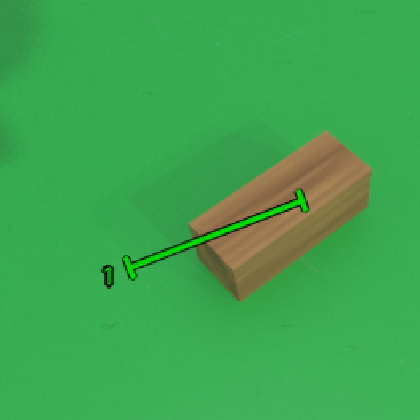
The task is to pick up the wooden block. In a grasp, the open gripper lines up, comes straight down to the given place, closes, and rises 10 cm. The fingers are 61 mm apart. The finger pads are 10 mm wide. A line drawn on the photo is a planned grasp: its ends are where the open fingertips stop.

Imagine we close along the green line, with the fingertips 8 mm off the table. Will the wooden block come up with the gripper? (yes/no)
no
